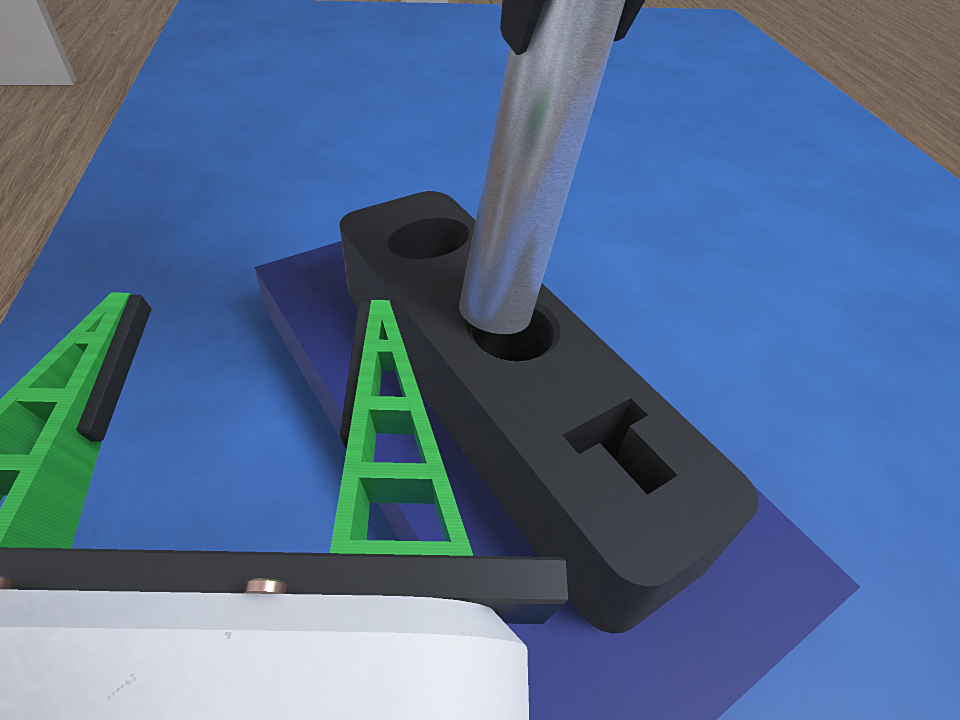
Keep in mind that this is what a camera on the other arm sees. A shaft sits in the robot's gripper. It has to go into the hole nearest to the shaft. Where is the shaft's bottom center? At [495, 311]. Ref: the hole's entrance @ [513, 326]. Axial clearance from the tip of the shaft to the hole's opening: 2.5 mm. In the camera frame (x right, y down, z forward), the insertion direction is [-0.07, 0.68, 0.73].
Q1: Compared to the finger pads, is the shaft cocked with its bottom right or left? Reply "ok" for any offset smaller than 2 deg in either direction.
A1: Left
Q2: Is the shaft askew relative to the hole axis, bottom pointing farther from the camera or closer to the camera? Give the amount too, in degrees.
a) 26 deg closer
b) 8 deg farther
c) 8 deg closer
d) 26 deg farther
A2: c
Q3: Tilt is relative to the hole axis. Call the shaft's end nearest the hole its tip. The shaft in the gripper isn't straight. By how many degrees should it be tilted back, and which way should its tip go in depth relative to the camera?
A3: 8°, tip away from the camera
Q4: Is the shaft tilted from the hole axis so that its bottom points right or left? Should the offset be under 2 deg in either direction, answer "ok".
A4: Left
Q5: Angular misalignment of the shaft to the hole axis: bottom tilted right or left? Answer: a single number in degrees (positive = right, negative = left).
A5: -6
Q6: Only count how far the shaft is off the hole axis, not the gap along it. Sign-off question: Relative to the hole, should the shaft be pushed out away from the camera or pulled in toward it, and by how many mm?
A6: In toward the camera, 4.4 mm
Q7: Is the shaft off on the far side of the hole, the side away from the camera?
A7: Yes
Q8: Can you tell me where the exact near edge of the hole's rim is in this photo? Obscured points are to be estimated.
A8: [509, 357]
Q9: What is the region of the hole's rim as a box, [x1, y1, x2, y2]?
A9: [471, 298, 555, 357]
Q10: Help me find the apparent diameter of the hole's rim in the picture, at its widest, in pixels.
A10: 84 px
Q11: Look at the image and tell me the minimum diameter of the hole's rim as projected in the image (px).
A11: 58 px
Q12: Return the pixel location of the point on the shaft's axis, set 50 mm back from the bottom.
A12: [525, 187]
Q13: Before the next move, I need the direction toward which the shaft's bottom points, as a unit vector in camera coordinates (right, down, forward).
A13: [-0.18, 0.75, 0.63]
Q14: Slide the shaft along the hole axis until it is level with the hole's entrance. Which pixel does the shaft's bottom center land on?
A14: [494, 316]
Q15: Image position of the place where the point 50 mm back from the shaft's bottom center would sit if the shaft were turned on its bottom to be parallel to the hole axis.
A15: [508, 195]
